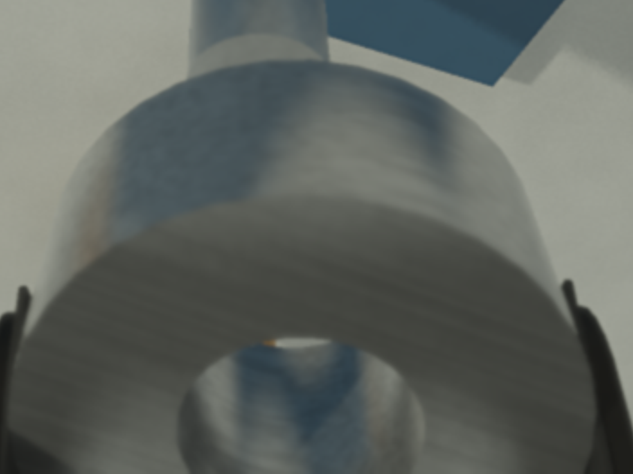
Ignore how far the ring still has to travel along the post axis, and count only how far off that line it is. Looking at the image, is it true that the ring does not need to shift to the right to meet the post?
Yes
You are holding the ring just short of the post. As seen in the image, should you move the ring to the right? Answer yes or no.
No
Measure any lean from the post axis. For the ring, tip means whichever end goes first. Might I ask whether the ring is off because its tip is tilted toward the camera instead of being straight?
No
